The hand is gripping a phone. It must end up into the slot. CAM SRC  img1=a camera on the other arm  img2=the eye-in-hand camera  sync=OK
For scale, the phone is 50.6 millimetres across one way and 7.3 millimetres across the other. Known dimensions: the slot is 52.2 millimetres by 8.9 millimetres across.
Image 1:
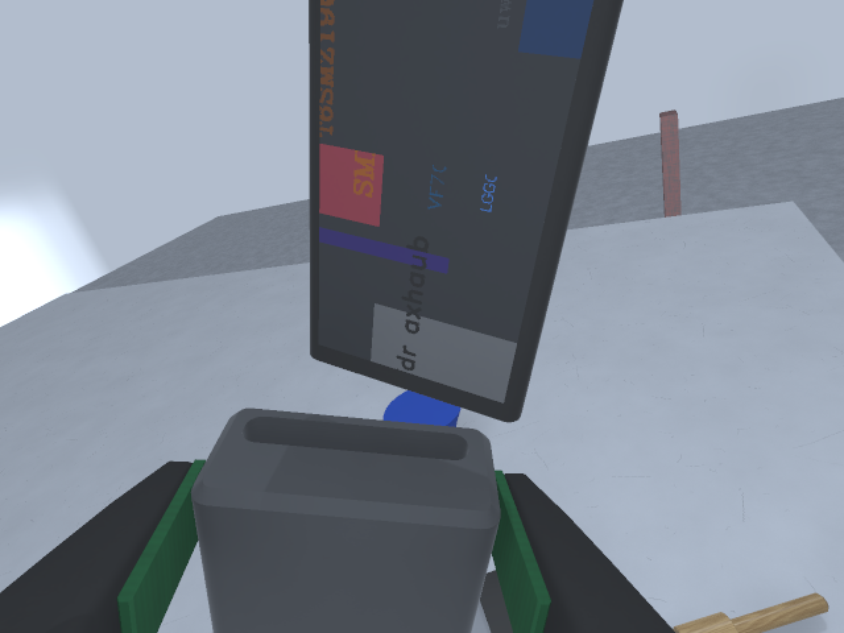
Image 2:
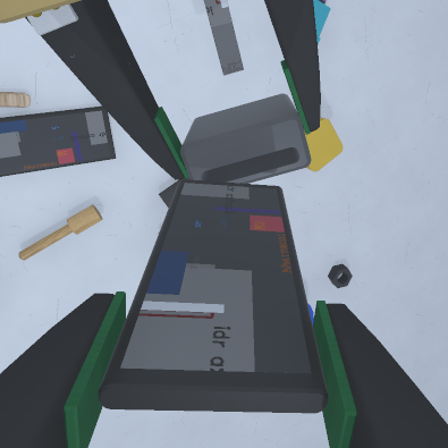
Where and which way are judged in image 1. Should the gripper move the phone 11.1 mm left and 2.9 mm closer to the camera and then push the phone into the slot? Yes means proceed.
No. Roll the phone 21 deg counterclockwise, as seen from its tail end. Then make that move, and slide it straight in.

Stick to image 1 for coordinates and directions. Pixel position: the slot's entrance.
[357, 437]

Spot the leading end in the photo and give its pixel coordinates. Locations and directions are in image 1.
[410, 382]

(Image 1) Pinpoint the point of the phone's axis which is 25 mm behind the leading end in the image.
[421, 281]

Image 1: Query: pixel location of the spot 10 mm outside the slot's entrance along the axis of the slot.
[358, 403]

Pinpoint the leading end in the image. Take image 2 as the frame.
[230, 189]

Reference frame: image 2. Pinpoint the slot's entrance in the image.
[250, 167]

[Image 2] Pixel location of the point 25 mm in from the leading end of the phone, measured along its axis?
[229, 210]

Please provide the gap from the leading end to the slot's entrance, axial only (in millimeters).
14.7

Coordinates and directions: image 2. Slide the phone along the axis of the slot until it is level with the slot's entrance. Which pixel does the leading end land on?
[231, 178]

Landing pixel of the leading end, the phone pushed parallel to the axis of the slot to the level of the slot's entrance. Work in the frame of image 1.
[404, 432]
